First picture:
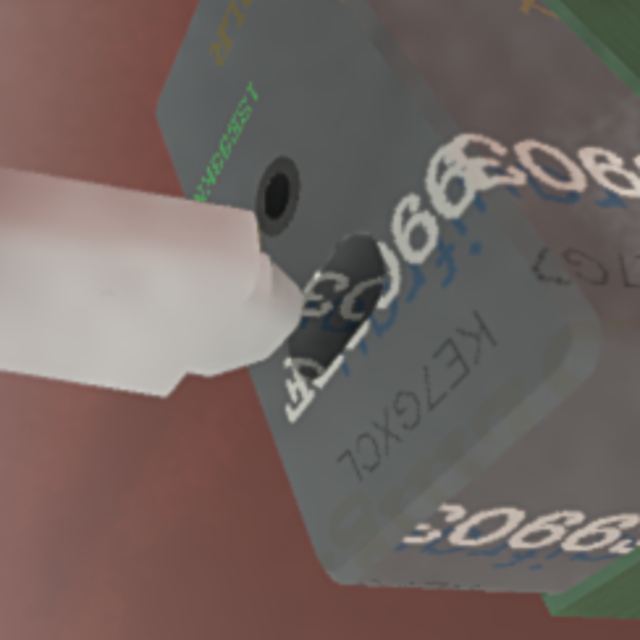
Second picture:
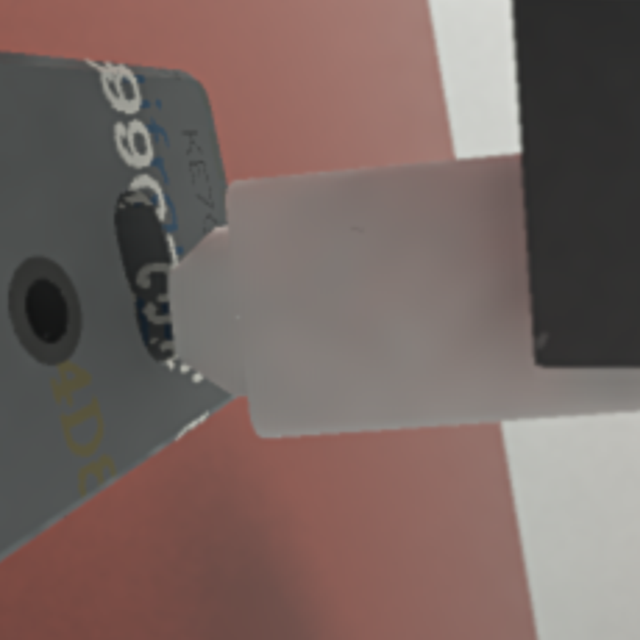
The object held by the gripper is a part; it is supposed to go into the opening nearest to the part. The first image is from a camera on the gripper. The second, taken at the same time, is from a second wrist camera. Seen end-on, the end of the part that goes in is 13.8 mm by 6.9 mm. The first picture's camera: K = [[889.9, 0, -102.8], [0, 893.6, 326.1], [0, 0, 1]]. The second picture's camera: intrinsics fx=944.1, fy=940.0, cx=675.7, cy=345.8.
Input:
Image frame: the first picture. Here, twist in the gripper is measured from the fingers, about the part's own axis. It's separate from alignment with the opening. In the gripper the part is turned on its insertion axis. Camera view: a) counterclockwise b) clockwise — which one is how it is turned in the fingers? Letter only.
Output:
b
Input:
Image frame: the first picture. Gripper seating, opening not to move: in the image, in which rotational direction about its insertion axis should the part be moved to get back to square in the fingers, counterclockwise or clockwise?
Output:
Counterclockwise
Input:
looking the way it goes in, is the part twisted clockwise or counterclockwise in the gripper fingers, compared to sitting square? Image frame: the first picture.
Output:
clockwise
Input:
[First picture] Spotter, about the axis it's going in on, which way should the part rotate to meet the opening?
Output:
Counterclockwise
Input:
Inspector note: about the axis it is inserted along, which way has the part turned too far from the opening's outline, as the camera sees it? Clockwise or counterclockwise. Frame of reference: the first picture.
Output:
clockwise
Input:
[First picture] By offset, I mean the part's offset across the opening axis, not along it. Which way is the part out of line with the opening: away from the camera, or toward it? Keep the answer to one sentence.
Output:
It is out of line away from the camera.
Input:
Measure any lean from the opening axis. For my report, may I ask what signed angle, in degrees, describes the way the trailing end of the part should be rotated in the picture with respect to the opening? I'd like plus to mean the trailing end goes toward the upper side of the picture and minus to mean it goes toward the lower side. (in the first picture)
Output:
-5°
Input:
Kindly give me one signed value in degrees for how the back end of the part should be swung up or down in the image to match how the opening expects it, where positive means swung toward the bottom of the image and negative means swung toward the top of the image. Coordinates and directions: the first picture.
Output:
+5°
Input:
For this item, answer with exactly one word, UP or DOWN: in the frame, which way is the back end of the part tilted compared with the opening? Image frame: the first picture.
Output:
UP
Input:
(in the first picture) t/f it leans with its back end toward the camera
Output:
false
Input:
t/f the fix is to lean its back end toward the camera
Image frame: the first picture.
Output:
true
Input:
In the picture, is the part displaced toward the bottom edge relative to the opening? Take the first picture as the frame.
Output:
Yes
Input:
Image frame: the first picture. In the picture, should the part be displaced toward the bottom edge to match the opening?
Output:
No
